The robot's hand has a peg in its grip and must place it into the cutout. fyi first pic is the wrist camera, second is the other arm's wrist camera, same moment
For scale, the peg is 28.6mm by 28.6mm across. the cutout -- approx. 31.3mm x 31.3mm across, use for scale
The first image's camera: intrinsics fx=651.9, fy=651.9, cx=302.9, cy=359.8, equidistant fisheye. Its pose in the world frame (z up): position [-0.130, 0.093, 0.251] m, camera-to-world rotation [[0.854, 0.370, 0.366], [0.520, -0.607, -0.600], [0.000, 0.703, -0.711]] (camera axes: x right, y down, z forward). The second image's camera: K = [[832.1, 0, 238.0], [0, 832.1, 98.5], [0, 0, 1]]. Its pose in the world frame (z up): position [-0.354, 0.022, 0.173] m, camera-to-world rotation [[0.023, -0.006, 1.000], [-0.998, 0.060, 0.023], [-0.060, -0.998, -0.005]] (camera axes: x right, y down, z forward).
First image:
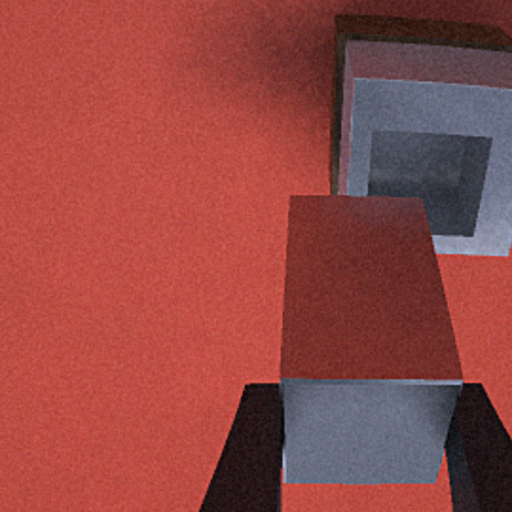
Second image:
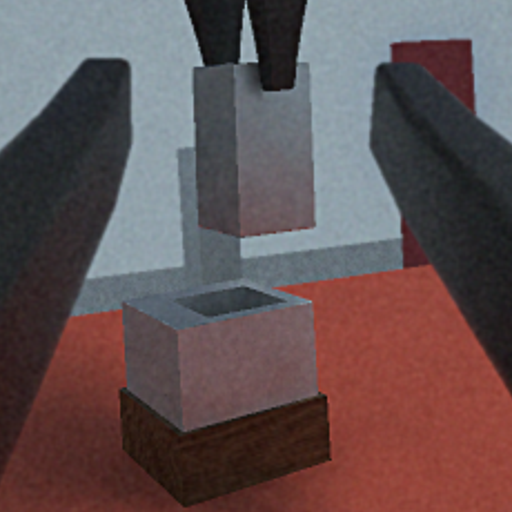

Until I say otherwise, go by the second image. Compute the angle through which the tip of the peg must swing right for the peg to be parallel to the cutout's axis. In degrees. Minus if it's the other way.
1
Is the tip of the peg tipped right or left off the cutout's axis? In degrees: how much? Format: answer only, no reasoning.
1 deg left
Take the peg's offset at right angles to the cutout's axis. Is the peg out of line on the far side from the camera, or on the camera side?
On the camera side, 18.1 mm.
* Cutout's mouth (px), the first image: (426,186)
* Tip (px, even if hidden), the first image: (353,247)
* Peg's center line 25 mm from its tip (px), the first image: (358,321)
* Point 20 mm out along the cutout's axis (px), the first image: (439,226)
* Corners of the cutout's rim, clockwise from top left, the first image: (372,130), (492,137), (473,237), (364,232)
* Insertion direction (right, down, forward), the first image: [0.00, -0.70, 0.71]
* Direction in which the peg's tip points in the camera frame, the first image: [0.01, -0.72, 0.70]
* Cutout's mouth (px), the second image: (227,300)
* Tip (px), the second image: (255,227)
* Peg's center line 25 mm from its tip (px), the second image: (253,153)
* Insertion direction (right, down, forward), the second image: [0.06, 1.00, 0.00]
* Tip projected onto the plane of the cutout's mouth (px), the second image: (260,311)
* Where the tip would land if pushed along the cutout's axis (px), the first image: (346,187)
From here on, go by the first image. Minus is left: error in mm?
-20.9 mm
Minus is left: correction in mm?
20.9 mm
